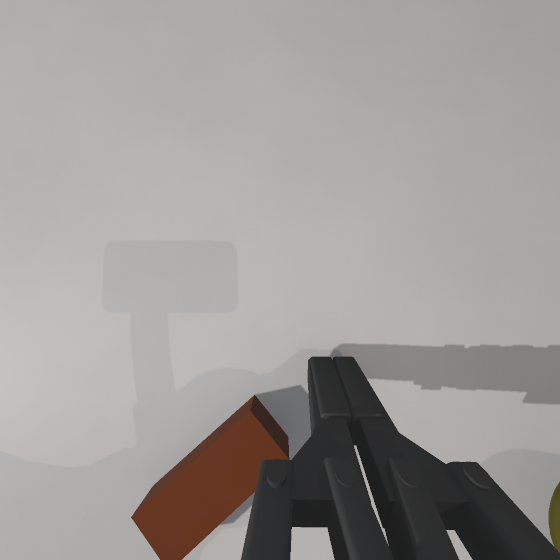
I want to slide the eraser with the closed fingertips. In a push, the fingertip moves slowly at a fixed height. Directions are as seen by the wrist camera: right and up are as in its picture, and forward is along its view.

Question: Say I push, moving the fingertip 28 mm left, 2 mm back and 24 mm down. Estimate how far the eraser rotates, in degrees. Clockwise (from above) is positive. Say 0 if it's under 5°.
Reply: 0

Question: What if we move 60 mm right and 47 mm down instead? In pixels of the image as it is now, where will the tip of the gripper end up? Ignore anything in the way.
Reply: (472, 479)

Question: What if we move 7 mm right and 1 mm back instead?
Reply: (349, 370)
